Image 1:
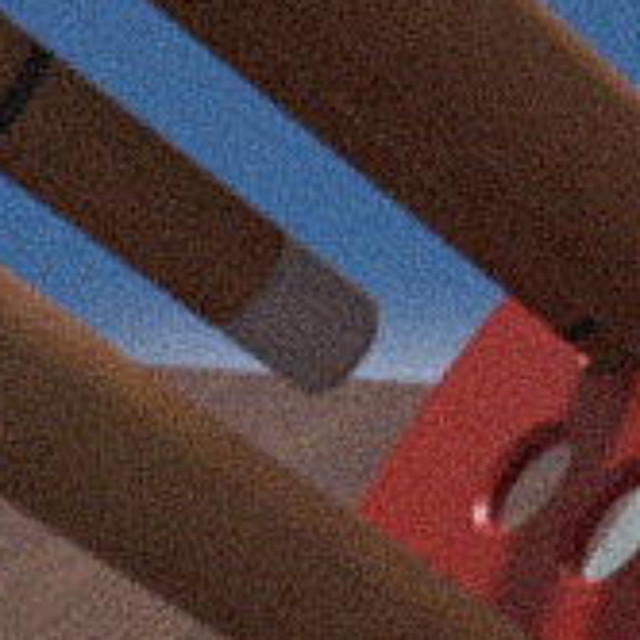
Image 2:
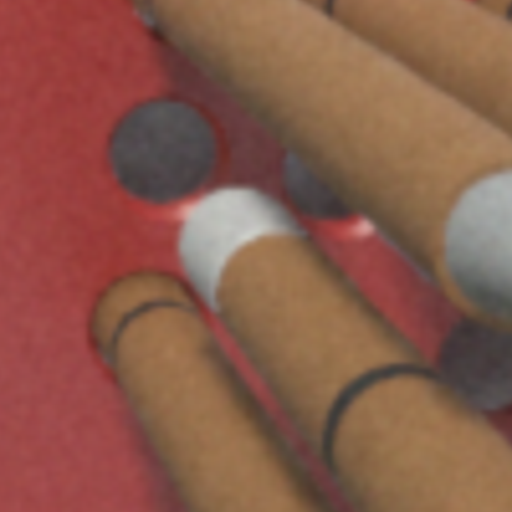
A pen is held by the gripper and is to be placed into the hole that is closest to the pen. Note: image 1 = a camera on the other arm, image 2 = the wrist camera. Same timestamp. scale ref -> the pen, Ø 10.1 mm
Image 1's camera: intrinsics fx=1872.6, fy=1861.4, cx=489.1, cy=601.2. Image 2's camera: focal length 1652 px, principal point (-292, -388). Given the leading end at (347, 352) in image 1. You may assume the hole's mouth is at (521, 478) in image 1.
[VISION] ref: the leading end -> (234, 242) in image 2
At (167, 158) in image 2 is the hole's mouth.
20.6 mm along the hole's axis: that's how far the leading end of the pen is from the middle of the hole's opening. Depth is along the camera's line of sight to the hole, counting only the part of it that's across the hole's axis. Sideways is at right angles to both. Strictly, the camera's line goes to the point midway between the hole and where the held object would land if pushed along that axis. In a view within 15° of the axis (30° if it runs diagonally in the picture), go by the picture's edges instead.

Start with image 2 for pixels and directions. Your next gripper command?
It's lined up and straight, so slide it straight in.

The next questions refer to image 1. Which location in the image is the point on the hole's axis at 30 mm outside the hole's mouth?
(263, 284)

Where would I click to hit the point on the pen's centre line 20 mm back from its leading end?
(157, 211)

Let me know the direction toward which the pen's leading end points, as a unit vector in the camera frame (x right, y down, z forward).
[0.72, 0.50, 0.48]

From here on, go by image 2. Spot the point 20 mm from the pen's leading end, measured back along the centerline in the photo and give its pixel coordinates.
(321, 346)

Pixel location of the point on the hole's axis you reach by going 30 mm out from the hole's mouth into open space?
(272, 282)

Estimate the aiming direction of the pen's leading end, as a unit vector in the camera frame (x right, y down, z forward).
[0.00, 0.00, 1.00]

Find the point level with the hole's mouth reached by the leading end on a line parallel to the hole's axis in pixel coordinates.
(168, 162)

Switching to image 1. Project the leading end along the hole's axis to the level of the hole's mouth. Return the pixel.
(519, 481)
